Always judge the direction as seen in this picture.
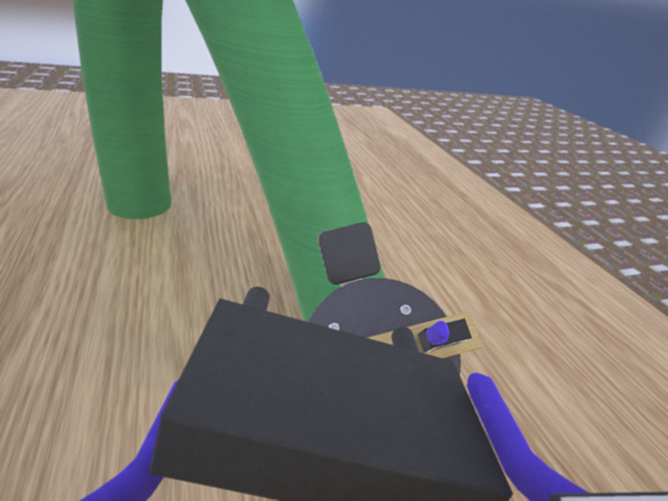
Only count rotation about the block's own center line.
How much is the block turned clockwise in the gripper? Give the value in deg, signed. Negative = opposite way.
18
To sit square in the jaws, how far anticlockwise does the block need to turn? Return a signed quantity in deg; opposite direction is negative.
18
